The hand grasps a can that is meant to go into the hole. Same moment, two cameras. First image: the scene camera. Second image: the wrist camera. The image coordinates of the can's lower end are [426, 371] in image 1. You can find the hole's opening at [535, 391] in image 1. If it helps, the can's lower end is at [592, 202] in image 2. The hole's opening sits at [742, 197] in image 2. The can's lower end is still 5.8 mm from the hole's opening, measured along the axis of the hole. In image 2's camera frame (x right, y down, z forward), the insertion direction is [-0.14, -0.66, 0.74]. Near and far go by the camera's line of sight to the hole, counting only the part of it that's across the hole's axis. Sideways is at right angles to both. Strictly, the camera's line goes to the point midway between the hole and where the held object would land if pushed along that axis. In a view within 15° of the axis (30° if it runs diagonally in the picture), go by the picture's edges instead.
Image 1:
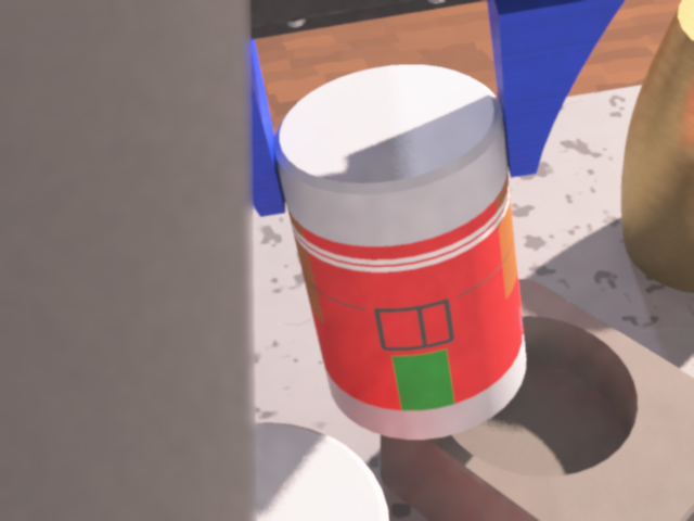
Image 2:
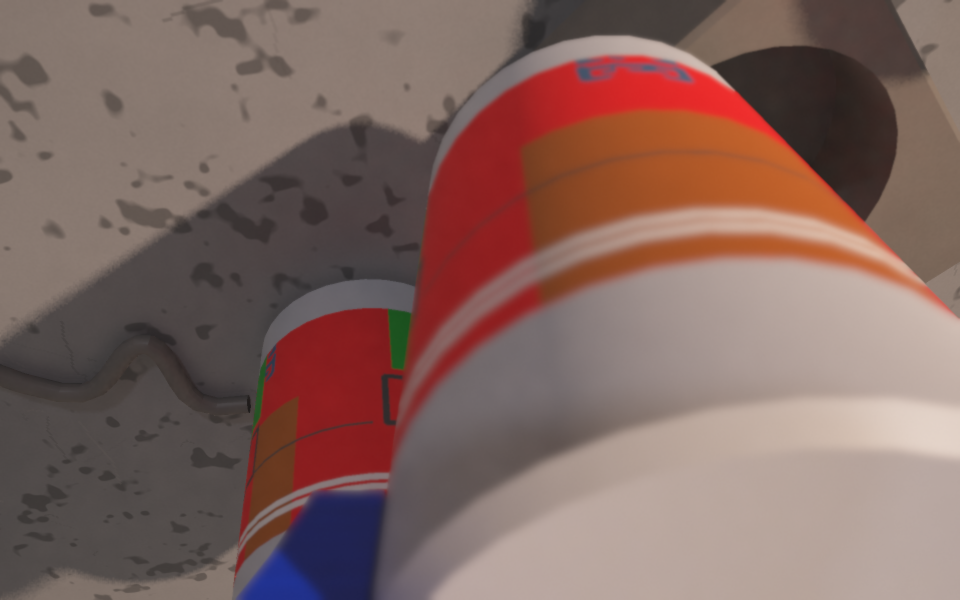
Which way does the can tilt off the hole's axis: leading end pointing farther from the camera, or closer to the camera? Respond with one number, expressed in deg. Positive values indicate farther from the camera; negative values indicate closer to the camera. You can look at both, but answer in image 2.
11

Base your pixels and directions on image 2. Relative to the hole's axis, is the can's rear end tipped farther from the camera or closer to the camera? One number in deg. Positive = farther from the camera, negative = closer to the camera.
-11

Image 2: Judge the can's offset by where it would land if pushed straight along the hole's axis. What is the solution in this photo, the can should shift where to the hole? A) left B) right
B

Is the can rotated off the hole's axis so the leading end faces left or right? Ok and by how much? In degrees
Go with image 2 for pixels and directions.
Right, 2 degrees

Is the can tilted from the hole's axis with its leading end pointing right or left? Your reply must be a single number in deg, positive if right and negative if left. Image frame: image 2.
2

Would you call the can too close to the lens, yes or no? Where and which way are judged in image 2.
Yes
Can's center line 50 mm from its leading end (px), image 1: [405, 243]
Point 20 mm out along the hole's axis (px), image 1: [541, 350]
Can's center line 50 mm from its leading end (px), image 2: [645, 373]
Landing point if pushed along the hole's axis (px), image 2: [585, 185]
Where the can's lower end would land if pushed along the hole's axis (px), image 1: [426, 382]
